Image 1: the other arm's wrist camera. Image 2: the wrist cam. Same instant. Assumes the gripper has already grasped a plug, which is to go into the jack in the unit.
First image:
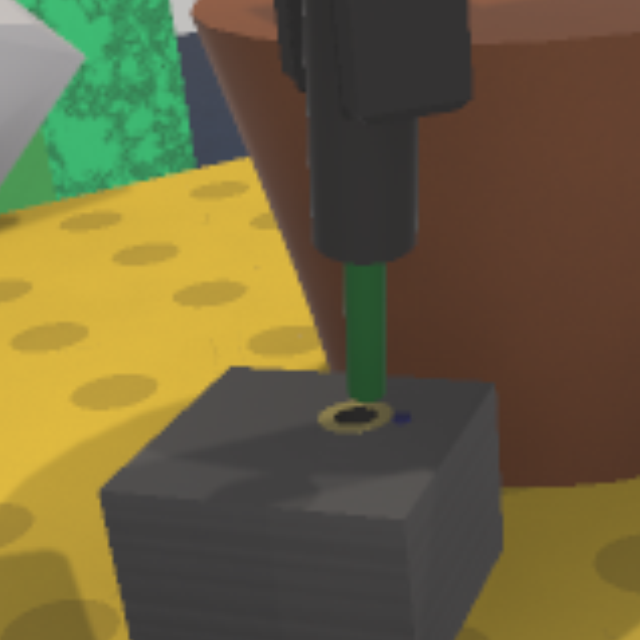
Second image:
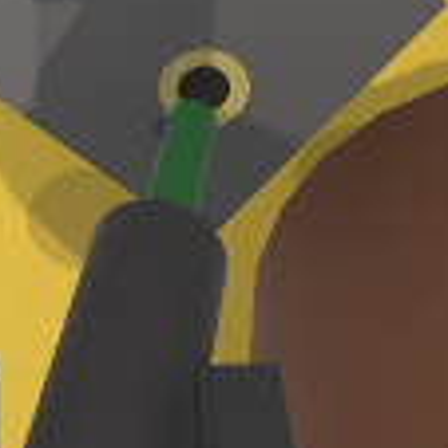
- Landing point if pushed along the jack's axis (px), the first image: (368, 417)
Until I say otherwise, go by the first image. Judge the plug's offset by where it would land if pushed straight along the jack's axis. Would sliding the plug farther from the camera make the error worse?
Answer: No
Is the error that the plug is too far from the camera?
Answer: No
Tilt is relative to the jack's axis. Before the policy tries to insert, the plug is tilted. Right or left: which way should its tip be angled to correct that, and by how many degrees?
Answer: Right, 4.2 degrees
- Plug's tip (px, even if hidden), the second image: (193, 115)
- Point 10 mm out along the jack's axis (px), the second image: (214, 157)
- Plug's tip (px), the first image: (366, 395)
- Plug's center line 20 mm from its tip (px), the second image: (153, 276)
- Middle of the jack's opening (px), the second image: (204, 88)
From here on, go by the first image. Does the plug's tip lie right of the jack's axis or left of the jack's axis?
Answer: Right
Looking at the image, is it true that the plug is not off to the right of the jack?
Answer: No
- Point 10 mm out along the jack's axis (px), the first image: (345, 325)
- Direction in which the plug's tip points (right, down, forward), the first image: [-0.01, 0.75, 0.66]
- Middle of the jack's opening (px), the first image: (355, 416)
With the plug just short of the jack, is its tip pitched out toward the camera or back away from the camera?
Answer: Back away from the camera
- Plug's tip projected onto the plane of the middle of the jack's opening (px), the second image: (191, 99)
